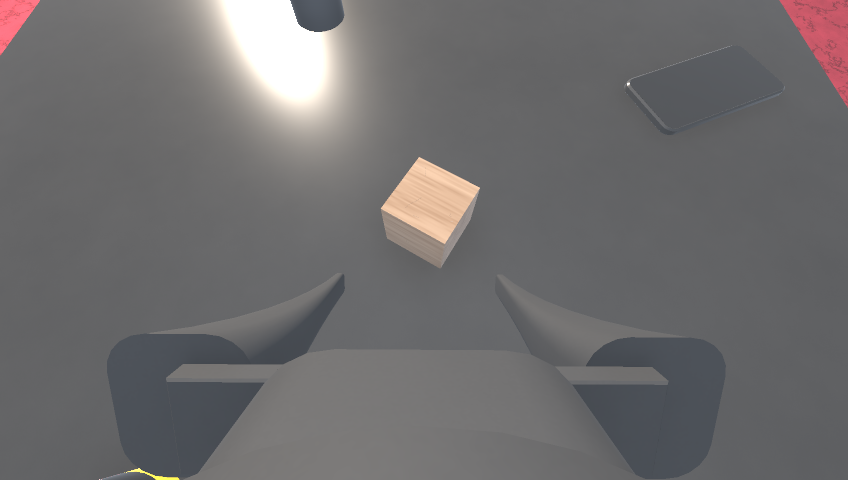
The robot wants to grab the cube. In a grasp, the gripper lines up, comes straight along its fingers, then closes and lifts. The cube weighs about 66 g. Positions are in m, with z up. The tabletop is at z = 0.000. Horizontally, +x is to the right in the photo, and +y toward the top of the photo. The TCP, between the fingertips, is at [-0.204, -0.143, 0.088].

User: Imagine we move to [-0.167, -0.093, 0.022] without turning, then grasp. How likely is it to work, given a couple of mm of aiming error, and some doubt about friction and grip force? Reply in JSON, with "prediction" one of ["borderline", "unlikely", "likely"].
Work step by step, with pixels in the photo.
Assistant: Open fingertips: [422, 240] and [522, 241]
Their height above the table: 0.022 m
Way in: a finger hits the cube at [421, 239].
Answer: {"prediction": "unlikely"}

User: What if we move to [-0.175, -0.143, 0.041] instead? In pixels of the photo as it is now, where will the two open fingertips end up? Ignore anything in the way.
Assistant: [408, 304] and [526, 305]

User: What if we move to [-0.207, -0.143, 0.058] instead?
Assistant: [349, 297] and [478, 298]

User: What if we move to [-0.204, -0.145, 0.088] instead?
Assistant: [344, 285] and [495, 286]

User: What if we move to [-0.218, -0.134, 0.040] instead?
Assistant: [338, 289] and [455, 290]
